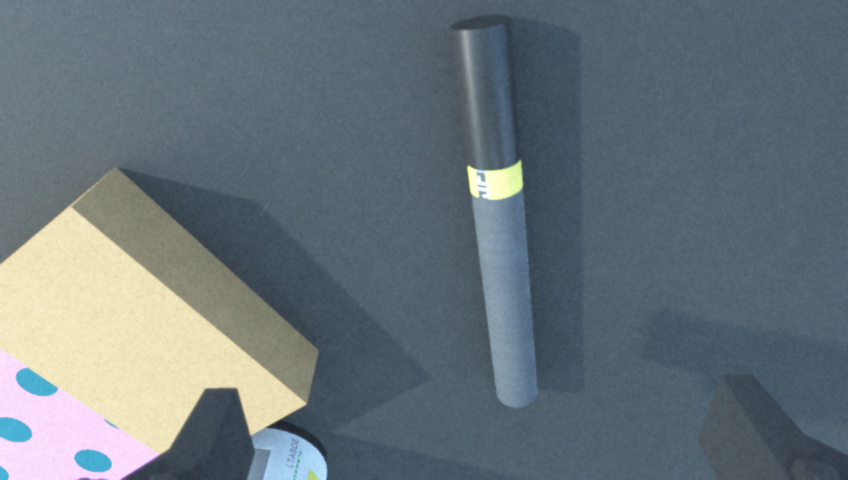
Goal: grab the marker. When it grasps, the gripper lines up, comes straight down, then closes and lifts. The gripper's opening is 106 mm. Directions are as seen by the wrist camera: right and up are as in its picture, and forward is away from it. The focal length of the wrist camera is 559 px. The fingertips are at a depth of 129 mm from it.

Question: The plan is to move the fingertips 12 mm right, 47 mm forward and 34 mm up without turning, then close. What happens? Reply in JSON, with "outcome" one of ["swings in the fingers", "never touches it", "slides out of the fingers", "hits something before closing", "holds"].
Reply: {"outcome": "never touches it"}
